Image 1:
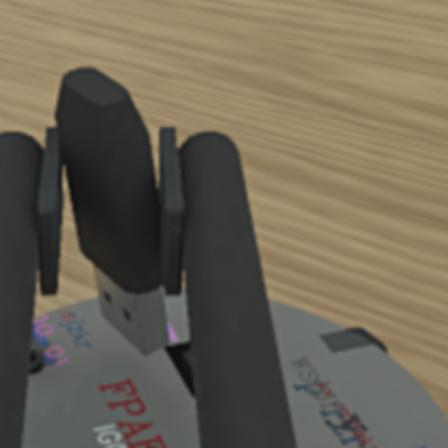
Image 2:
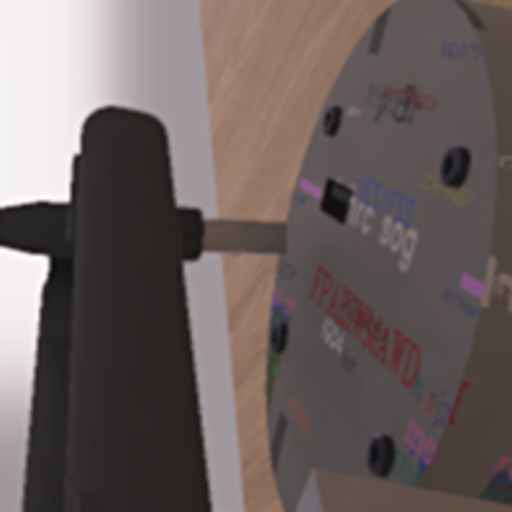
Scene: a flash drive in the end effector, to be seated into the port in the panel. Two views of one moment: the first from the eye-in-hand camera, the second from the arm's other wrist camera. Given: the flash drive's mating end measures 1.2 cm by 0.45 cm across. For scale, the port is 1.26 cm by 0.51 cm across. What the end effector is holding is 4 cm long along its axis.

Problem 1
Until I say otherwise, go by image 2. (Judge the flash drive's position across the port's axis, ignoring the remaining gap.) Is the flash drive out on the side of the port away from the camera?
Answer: Yes

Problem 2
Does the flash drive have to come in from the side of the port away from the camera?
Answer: Yes

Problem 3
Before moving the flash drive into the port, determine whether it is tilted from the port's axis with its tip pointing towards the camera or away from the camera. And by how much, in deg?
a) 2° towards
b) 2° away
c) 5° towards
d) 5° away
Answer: a

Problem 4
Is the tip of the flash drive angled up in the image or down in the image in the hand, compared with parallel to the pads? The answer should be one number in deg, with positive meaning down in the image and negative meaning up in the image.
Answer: -8

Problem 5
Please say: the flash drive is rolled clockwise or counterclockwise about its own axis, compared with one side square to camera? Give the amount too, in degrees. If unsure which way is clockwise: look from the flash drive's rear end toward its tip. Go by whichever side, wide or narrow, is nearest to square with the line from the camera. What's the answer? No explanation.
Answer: 2° counterclockwise

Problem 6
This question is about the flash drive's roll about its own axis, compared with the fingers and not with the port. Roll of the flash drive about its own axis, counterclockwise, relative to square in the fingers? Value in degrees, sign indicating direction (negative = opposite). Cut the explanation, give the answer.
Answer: 32

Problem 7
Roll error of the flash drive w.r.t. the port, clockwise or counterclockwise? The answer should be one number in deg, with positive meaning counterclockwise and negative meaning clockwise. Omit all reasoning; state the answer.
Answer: 13

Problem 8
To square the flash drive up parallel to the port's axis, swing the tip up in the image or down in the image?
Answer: Down

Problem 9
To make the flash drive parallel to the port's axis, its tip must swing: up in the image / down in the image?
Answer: Down

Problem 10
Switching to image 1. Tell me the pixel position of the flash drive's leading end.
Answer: (135, 330)

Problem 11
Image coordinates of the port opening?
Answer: (193, 368)

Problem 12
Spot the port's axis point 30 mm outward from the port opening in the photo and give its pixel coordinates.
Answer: (202, 190)

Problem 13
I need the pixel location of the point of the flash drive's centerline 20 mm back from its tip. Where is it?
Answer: (116, 215)

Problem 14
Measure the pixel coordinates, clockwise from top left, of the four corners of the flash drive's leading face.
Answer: (101, 316), (126, 303), (171, 344), (145, 358)

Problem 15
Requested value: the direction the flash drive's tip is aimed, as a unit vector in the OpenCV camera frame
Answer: [0.14, 0.86, 0.48]

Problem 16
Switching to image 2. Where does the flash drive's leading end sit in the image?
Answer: (276, 239)

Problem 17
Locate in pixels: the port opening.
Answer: (335, 200)

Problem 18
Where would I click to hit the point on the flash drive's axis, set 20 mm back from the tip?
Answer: (137, 233)

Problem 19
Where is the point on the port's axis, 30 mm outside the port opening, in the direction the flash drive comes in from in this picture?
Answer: (127, 157)

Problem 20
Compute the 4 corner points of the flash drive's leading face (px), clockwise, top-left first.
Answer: (266, 225), (287, 221), (286, 254), (266, 255)

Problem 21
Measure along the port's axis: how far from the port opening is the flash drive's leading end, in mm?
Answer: 5.8 mm

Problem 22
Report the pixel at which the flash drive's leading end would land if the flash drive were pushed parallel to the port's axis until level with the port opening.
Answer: (314, 247)

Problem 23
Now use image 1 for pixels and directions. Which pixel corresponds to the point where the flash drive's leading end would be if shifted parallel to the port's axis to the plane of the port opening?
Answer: (135, 362)
